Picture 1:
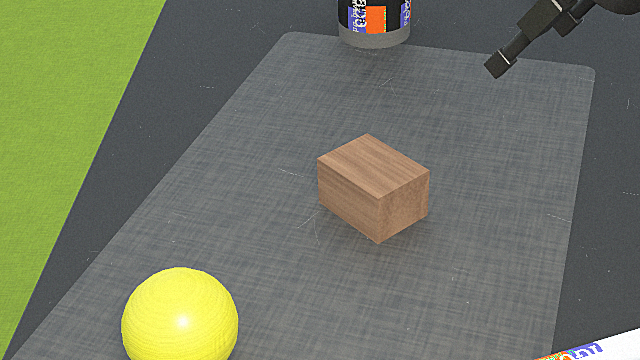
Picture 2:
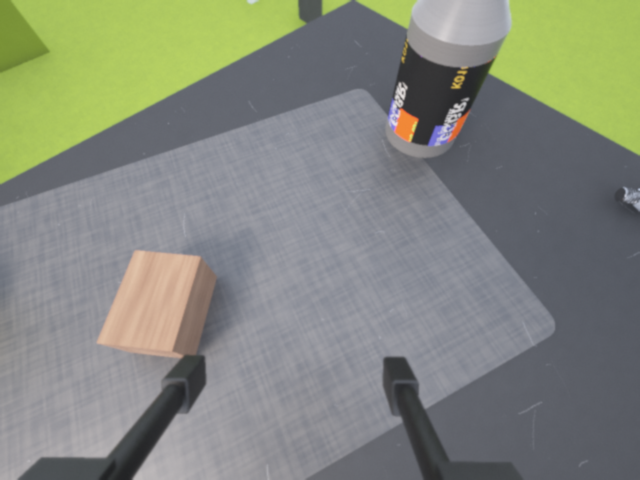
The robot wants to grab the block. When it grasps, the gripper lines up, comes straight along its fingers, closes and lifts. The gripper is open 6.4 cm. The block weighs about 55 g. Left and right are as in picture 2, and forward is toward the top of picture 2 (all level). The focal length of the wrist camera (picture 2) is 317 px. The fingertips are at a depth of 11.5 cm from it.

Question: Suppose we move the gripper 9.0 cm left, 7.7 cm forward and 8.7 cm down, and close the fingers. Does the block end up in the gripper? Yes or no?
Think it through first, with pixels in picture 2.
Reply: Open fingertips: (138, 267) and (226, 267)
Their height above the table: 1.0 cm
Way in: clear.
The fingers overlap it by 3.4 cm from their tips.
Width at the pads: 4.4 cm
Once gripped, the pads press on it head-on.
Weight: about 55 g
Center of mass: (164, 305)
The pads can hold that.
Answer: Yes
